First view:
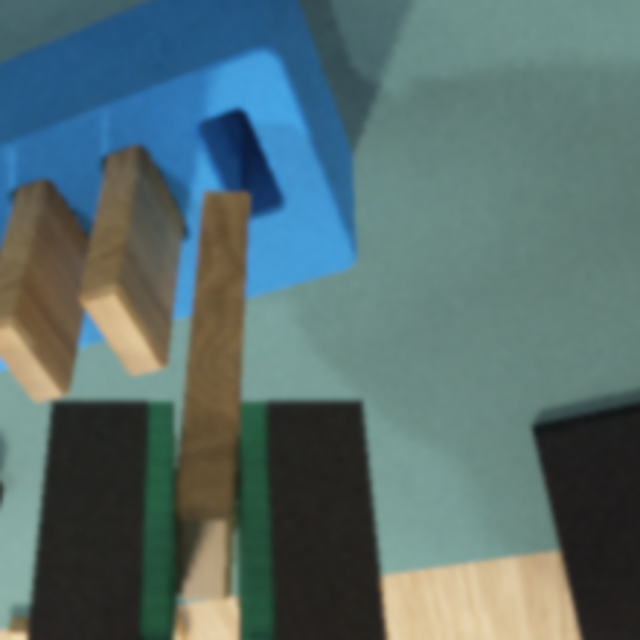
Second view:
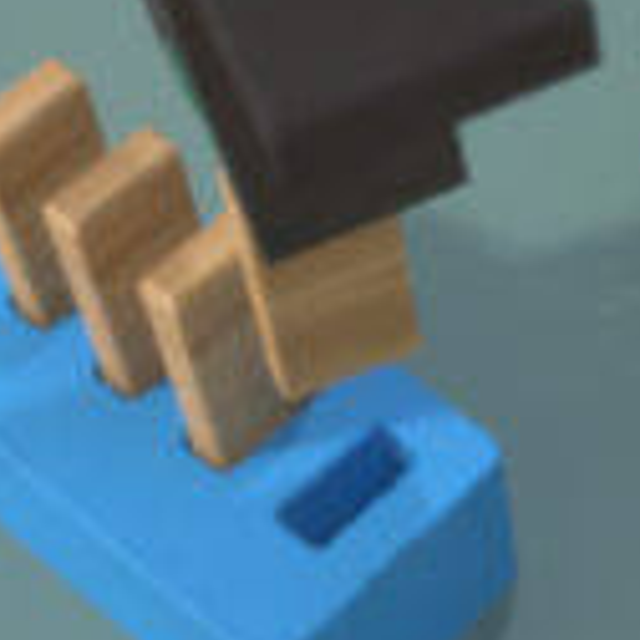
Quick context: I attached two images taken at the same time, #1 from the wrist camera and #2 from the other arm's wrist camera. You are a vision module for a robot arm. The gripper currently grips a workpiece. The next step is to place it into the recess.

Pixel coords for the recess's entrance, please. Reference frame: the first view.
[241, 166]
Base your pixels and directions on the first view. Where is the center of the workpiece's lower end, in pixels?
[225, 238]
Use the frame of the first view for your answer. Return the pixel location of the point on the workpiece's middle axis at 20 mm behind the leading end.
[218, 349]
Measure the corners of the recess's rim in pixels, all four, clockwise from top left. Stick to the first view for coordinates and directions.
[194, 125], [243, 107], [285, 205], [239, 220]
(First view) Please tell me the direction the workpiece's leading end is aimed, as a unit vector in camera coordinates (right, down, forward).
[0.05, -0.80, 0.60]
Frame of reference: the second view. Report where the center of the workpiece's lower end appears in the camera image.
[346, 359]
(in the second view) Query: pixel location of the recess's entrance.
[349, 484]
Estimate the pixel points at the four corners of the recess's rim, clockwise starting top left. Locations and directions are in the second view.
[273, 514], [379, 419], [424, 454], [318, 550]
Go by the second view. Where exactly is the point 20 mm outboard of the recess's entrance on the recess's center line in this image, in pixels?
[324, 378]
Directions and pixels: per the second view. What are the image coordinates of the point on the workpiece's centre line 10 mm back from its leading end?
[334, 300]
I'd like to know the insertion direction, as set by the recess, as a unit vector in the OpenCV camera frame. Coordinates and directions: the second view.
[0.04, 0.50, 0.86]
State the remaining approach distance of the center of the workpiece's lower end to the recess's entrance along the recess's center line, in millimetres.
20 mm
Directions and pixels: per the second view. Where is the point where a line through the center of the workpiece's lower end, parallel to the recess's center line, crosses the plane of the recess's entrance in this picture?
[369, 464]
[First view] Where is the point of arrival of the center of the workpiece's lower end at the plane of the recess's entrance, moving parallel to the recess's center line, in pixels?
[232, 147]
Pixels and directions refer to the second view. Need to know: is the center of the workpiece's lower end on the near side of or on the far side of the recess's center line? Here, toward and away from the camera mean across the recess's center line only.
Far side
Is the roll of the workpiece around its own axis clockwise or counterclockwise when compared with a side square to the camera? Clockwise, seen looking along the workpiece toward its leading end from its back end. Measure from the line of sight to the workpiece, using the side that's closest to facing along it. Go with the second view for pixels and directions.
Counterclockwise
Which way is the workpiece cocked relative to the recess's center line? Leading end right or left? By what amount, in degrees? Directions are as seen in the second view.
0°
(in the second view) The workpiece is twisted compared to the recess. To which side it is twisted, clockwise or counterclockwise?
Clockwise
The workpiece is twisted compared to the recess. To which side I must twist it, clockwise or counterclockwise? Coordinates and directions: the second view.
Counterclockwise
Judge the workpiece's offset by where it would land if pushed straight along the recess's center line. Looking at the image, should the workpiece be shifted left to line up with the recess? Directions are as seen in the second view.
Yes
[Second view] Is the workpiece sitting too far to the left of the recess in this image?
No
